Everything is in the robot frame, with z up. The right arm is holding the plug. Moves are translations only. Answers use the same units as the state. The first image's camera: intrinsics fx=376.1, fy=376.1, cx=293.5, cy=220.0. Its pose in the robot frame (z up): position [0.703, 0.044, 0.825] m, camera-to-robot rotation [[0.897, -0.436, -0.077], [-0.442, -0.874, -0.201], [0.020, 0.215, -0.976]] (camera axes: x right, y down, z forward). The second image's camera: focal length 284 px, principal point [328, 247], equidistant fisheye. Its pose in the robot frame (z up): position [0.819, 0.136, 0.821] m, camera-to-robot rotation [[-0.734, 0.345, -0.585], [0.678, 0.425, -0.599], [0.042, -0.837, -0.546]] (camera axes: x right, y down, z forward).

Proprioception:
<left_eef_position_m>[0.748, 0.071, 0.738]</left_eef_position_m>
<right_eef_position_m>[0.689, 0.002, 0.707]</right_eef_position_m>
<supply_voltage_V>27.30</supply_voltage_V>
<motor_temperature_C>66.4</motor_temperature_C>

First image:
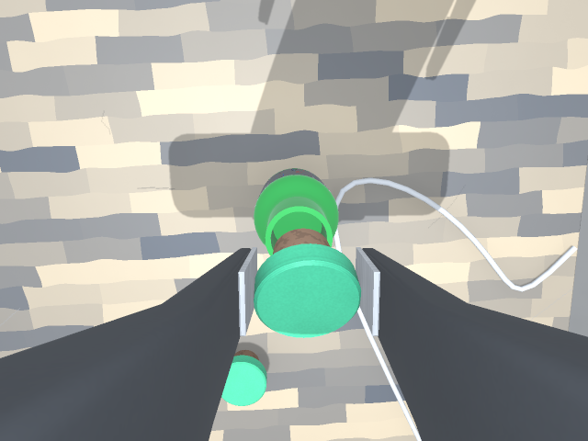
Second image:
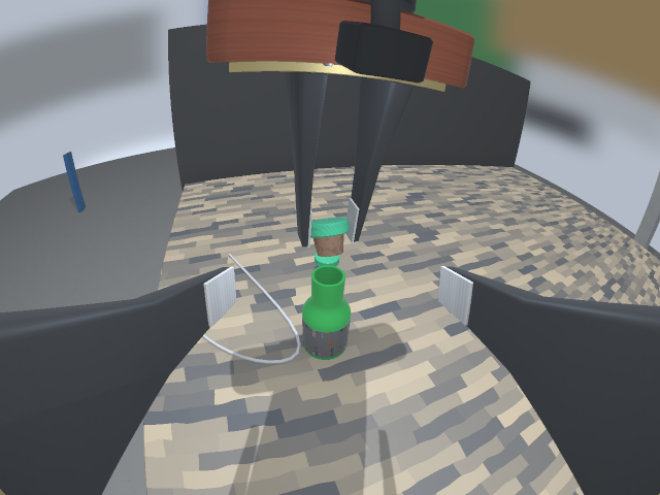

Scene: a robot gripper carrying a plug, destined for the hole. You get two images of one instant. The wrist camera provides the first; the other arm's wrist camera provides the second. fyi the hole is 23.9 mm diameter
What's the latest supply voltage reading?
27.30 V

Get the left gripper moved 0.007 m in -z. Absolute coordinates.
[0.748, 0.071, 0.731]
